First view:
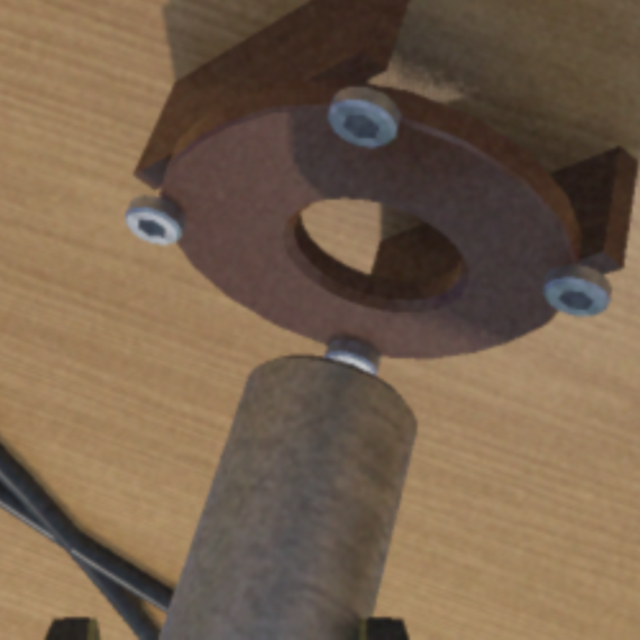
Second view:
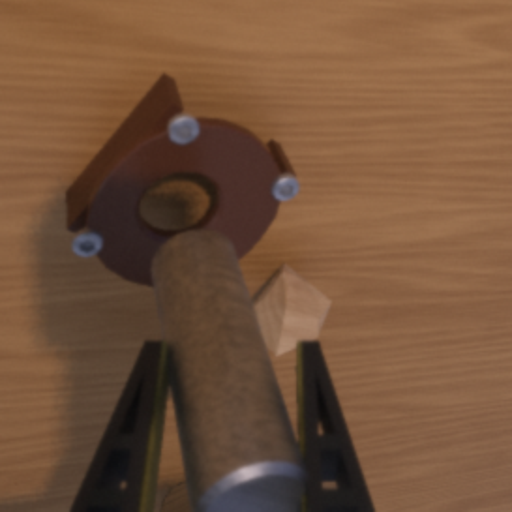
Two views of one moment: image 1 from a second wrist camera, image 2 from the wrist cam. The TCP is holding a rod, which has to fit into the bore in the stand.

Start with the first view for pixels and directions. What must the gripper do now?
It's lined up and straight, so slide it straight in.
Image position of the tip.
(333, 397)
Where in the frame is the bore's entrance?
(374, 258)
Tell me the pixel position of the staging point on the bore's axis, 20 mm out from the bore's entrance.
(320, 443)
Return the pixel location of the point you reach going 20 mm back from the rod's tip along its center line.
(270, 616)
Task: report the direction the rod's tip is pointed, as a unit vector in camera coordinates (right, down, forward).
[0.27, -0.71, 0.65]
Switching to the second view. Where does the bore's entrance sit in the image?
(180, 208)
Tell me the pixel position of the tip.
(193, 259)
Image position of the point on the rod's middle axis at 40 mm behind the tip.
(242, 461)
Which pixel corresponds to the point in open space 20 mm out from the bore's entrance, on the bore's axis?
(197, 277)
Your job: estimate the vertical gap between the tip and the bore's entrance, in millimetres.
15.4 mm
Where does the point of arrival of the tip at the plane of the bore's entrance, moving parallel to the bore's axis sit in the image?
(180, 208)
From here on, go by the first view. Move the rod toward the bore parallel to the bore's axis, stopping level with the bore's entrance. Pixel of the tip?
(374, 258)
